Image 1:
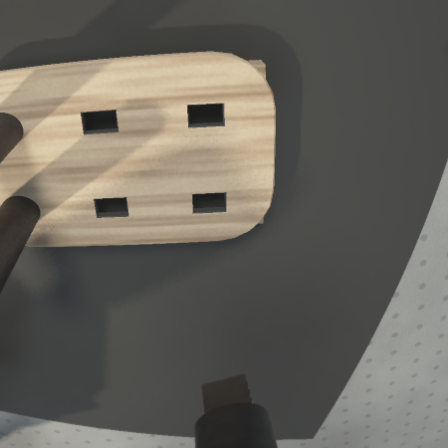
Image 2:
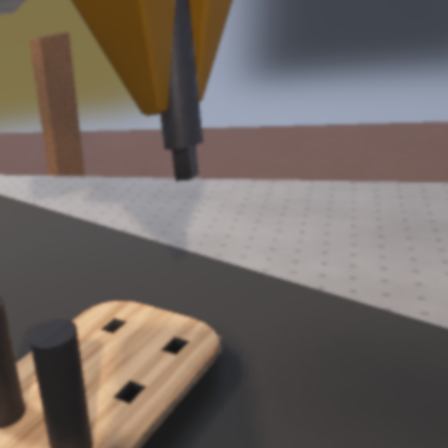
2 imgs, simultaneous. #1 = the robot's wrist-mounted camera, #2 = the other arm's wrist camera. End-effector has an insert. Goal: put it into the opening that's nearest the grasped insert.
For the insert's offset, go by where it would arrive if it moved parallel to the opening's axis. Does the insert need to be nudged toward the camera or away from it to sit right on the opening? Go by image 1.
Toward it
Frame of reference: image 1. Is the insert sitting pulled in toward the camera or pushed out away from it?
Pushed out away from the camera, 5 mm.
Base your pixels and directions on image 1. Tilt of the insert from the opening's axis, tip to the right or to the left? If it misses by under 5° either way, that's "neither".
neither
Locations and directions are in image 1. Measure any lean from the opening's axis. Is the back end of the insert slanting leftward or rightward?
It slants rightward.
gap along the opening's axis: 52 mm
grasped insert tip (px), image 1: [225, 387]
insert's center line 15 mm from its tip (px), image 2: [180, 114]
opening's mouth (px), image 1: [209, 203]
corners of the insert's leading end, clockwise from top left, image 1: [201, 384], [244, 372], [249, 389], [207, 400]
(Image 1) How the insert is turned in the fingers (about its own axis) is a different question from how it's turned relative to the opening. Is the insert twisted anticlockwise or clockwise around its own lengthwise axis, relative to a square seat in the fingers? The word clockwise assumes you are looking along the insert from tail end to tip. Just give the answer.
anticlockwise
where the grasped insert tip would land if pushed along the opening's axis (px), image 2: [190, 350]
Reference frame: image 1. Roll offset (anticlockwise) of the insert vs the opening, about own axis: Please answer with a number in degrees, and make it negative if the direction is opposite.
14
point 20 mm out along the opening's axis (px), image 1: [214, 249]
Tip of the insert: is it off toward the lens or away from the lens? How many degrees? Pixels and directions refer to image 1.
Away from the lens, 7°
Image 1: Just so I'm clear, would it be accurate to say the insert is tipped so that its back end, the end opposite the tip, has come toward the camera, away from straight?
Yes
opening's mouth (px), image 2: [175, 345]
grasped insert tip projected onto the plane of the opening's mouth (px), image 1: [210, 220]
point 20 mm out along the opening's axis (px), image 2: [173, 286]
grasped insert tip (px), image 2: [187, 177]
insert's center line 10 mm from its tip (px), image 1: [233, 434]
